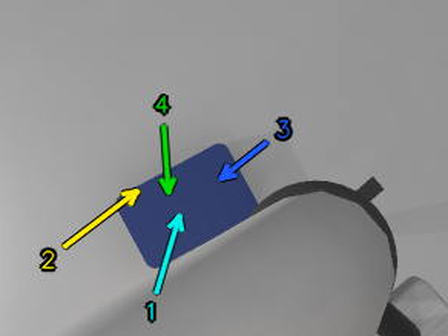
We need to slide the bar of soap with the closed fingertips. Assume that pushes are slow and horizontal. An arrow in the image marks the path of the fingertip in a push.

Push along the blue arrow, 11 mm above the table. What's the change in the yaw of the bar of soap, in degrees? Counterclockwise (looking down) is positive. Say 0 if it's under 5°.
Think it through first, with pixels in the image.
The push goes from [265, 142] to [221, 178].
In the image, it goes mostly left.
The center of mass is at [188, 205].
The push's line passes through the center of mass.
Pushing left, through the center of mass, slides it with almost no turn.
Answer: 0
